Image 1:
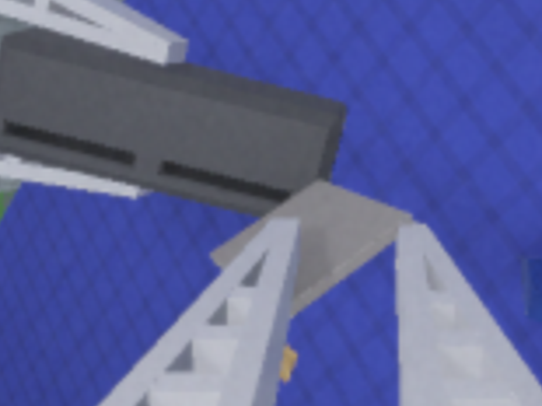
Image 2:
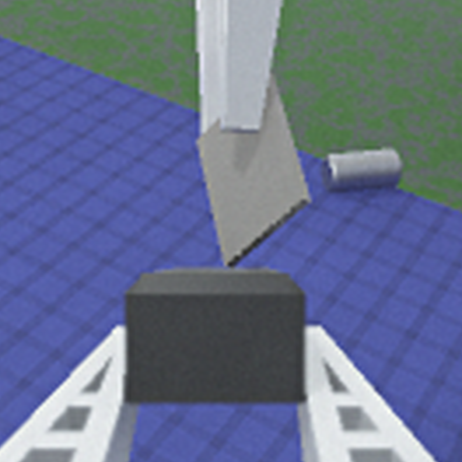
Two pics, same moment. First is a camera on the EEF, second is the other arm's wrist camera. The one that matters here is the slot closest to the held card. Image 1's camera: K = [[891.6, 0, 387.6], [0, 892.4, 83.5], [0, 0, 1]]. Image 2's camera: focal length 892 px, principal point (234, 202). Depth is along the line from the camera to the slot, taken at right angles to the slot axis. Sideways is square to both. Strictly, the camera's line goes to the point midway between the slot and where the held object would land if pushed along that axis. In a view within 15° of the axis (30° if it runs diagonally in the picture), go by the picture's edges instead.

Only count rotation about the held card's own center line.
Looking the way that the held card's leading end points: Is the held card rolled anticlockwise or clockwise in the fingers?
anticlockwise
